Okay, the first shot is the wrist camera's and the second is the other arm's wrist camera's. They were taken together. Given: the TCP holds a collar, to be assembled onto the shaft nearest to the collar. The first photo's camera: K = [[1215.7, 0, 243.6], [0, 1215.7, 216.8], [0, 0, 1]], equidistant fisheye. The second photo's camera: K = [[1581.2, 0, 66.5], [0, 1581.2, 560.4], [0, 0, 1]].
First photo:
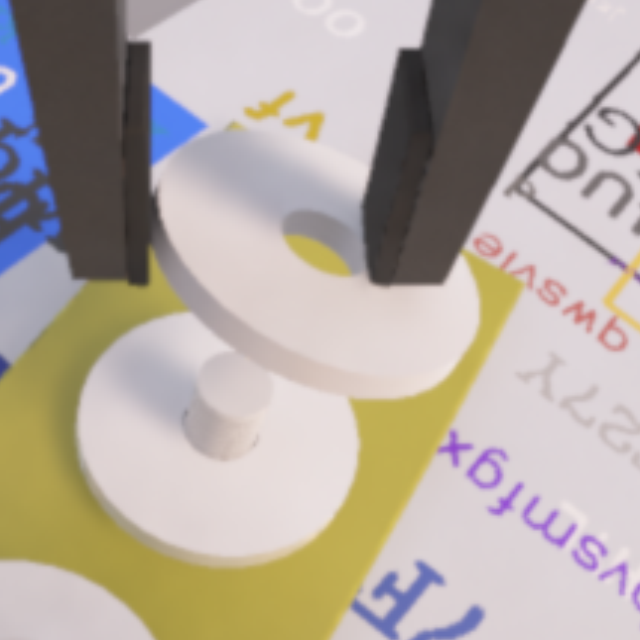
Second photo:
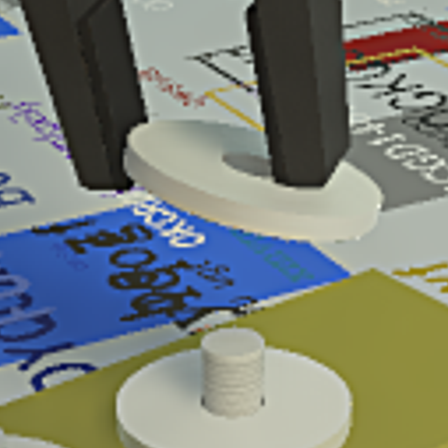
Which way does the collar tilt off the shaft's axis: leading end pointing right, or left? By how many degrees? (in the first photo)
8 degrees left
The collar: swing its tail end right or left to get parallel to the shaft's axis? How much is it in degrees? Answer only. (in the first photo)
8 degrees left
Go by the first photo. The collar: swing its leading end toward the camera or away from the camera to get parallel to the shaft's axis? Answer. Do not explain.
away
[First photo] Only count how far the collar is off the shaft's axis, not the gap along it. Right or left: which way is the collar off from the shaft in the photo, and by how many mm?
Right, 3.7 mm
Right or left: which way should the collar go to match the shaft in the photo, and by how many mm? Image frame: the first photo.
Left, 3.7 mm
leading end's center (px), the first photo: (310, 267)
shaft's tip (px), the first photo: (236, 383)
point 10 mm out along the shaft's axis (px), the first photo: (250, 341)
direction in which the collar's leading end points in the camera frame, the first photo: [-0.38, 0.73, 0.56]
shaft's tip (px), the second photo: (232, 341)
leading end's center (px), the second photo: (249, 190)
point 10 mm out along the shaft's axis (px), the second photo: (232, 287)
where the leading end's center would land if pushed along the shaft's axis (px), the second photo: (248, 349)
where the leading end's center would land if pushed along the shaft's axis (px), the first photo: (261, 395)
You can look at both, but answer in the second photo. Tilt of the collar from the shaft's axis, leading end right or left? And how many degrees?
15 degrees left
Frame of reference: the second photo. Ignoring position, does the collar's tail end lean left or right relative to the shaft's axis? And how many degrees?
15 degrees right
